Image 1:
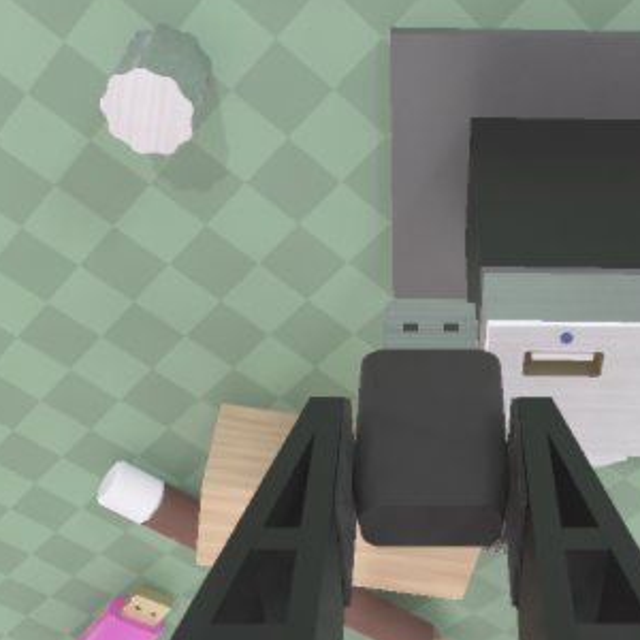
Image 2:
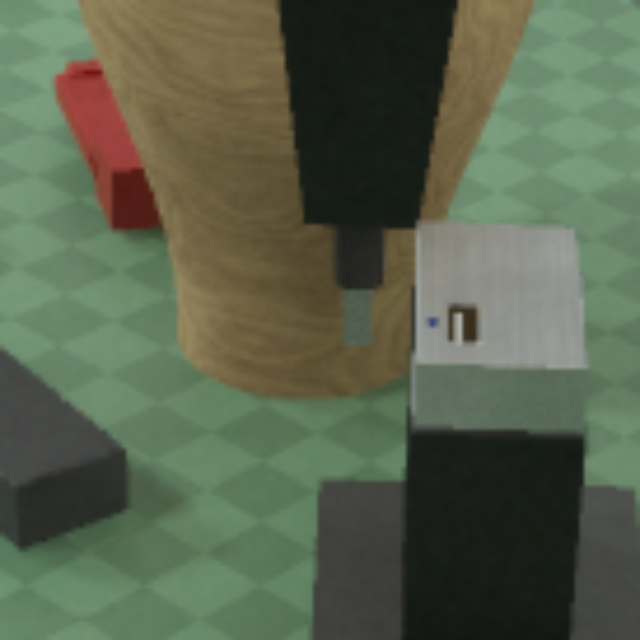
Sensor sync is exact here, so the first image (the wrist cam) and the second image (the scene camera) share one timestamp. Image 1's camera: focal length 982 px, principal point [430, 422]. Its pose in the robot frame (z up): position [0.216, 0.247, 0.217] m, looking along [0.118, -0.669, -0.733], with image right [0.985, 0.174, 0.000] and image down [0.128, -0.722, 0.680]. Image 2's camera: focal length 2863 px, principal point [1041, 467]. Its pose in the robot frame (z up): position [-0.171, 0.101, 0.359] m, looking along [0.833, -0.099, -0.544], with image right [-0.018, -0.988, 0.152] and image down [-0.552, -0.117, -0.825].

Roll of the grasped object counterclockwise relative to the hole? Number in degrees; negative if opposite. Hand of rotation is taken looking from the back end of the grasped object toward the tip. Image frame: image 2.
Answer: +1
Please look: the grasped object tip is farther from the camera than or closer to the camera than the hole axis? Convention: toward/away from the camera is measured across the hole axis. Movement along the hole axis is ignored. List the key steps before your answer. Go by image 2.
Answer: Image 2: tip at [356, 327], hole at [464, 324]
Image 1: tip at [430, 314], hole at [562, 364]
Let g be the gap along the axis, d the offset away from image 2's camera, and s the offset to the right in image 2
s ≈ -17.5 mm
In image 2 it looks -1.5 mm out along the axis: 0.85 g + 0.52 d + 0.01 s = -1.5
In image 1 it looks -16.6 mm across the axis (right is positive): 0.97 d - 0.24 s = -16.6
Solving: g = 11.6 mm, d = -21.4 mm
Answer: closer
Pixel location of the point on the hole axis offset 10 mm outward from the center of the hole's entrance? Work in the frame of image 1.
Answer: [569, 406]
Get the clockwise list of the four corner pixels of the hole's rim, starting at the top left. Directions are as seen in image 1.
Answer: [524, 351], [604, 352], [600, 377], [521, 376]
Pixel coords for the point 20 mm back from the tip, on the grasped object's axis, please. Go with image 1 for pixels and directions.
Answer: [430, 413]
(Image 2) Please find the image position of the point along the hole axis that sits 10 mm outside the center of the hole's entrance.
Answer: [466, 274]
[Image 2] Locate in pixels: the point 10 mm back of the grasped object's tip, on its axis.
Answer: [358, 274]
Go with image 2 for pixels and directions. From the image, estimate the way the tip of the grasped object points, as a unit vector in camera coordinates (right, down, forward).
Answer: [-0.15, 0.83, 0.54]
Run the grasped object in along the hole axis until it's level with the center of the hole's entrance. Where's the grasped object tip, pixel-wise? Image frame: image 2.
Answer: [355, 387]
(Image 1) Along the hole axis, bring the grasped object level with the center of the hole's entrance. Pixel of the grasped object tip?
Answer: [430, 267]
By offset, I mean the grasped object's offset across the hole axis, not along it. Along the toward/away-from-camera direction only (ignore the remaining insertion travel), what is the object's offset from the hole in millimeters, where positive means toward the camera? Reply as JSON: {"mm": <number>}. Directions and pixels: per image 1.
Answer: {"mm": 20.4}
